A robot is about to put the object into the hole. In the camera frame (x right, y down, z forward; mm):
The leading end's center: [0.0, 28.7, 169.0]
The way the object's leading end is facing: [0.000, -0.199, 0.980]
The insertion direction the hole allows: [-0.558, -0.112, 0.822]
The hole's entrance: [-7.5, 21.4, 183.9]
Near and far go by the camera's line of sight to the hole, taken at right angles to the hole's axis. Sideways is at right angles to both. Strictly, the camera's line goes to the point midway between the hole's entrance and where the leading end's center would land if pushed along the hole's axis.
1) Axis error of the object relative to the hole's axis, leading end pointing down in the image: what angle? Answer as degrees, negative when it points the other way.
-18.4
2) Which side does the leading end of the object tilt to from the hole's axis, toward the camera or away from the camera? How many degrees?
Away, 29.2°
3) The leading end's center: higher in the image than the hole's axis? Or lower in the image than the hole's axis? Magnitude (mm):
Lower, 5.9 mm
